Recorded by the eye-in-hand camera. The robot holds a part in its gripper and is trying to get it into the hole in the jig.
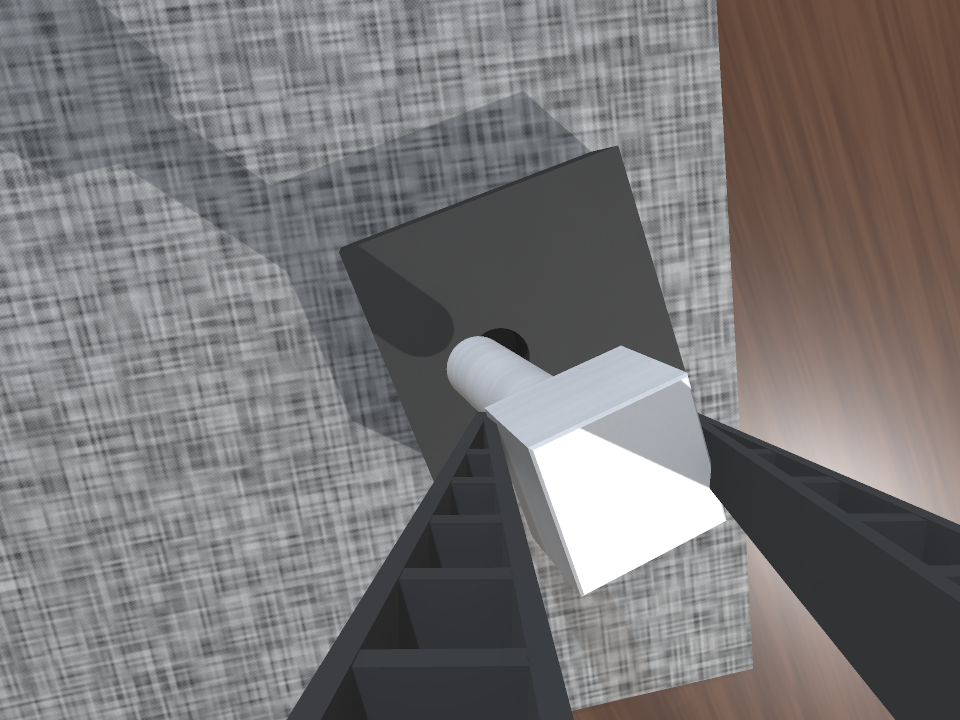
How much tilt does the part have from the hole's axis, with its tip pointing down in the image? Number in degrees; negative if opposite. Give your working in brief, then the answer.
Tip at (475, 365)
50 mm back along its center line: (544, 418)
If it were straight, that would be at (511, 417)
The difference has a component of 3.0 px down in the image
At about 4.62 px/mm, that's 3.0 / 4.62 = 0.6 mm
Its rear end leans asin(0.6 / 50) = 1° that way, so its tip points up in the image
Answer: -1
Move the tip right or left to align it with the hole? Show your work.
Tip at (475, 365), hole at (500, 358)
Gap along the axis ≈ 12.4 mm
Pushed straight in, it lands at (468, 356)
Its miss has a component of 31.5 px left
Scale that way ≈ 3.38 px/mm
Offset = 31.5 / 3.38 = 9.3 mm
Answer: right
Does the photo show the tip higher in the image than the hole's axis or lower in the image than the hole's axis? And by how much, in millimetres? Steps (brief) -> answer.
Tip at (475, 365), hole at (500, 358)
Gap along the axis ≈ 12.4 mm
Pushed straight in, it lands at (468, 356)
Its miss has a component of 2.8 px up in the image
Scale that way ≈ 3.35 px/mm
Offset = 2.8 / 3.35 = 0.8 mm
Answer: higher, 0.8 mm
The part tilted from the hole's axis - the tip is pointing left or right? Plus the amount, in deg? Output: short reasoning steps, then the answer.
Tip at (475, 365)
50 mm back along its center line: (544, 418)
If it were straight, that would be at (511, 417)
The difference has a component of 33.2 px right
At about 4.71 px/mm, that's 33.2 / 4.71 = 7.0 mm
Its rear end leans asin(7.0 / 50) = 8° that way, so its tip points left
Answer: left, 8°
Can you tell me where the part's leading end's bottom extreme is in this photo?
(474, 388)
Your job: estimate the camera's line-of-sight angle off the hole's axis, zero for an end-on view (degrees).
16°
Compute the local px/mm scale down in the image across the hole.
3.3
